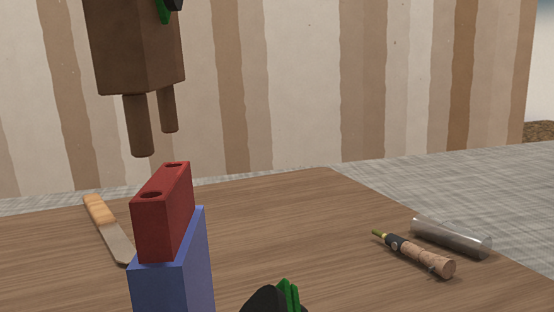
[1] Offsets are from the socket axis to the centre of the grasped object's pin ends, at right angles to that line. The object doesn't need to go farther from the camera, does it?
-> Yes, it does.
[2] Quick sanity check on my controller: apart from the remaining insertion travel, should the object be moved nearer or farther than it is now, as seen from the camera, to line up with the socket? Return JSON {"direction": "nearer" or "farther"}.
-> {"direction": "farther"}
